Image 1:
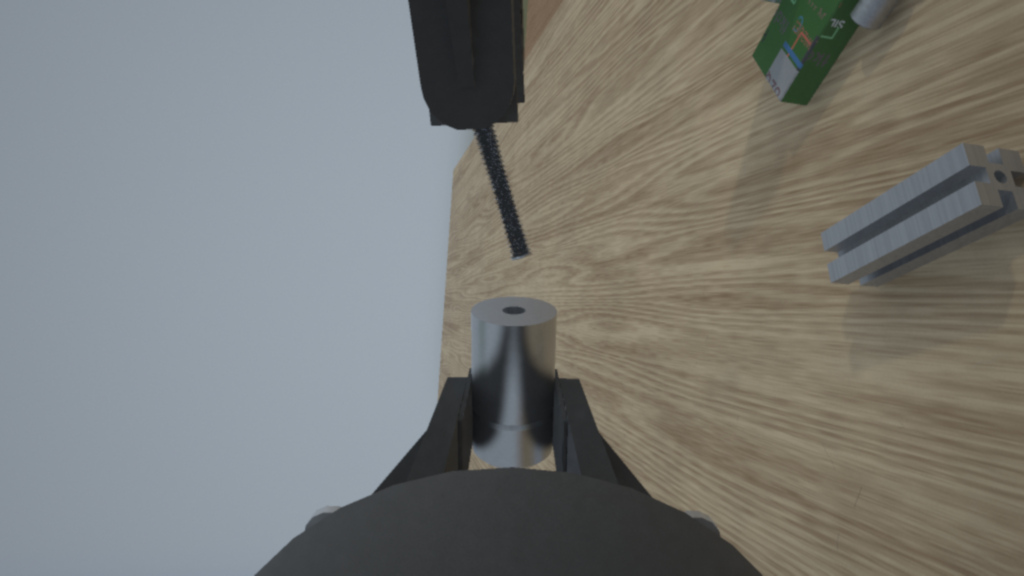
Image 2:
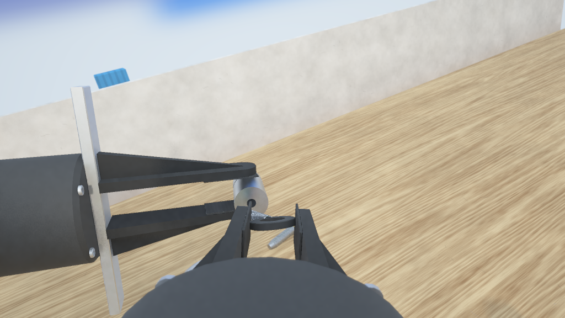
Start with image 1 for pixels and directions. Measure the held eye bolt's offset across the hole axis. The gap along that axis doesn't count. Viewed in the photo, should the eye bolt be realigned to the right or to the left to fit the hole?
Left
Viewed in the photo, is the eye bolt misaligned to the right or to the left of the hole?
Right
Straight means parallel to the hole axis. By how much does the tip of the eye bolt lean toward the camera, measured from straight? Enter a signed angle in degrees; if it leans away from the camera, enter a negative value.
10°
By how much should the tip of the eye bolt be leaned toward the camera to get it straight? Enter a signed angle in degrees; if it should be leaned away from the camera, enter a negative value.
-10°
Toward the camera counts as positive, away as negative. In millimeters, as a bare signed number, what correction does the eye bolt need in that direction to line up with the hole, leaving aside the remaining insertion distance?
-0.9
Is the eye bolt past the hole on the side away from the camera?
No
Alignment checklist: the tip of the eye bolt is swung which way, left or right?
right
